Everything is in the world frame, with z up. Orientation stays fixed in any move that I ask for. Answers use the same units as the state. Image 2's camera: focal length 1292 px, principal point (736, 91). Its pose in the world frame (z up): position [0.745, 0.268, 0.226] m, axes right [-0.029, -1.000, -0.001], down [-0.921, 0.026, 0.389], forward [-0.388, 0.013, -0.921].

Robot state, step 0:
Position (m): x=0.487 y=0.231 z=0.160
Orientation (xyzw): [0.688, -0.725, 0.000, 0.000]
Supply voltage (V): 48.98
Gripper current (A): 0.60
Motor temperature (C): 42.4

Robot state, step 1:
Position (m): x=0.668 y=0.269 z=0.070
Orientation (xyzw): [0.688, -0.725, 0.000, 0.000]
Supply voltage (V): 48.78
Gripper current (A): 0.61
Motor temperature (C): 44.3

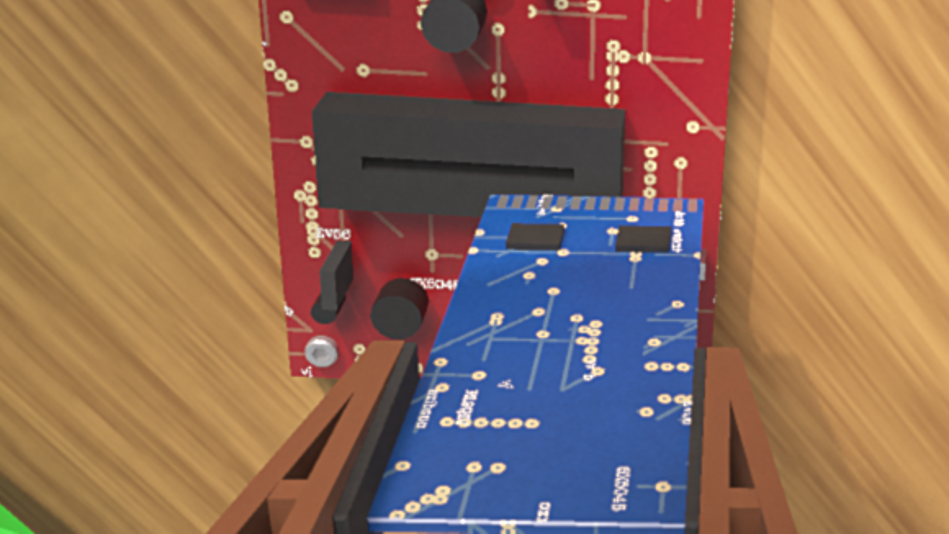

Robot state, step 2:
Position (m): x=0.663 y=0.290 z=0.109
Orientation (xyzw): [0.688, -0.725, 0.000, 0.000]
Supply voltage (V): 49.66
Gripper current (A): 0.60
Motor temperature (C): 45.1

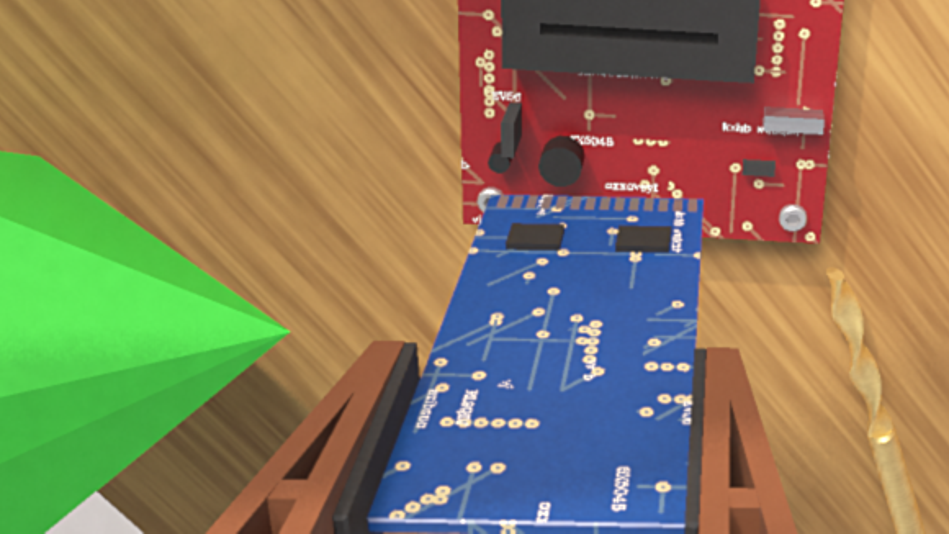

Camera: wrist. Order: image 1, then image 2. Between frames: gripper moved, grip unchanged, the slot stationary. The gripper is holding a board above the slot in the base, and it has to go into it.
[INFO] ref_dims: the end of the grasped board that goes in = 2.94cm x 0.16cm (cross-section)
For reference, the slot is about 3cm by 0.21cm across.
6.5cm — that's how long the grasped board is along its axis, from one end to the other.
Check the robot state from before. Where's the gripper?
x=0.663 y=0.290 z=0.109

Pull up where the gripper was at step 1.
x=0.668 y=0.269 z=0.070
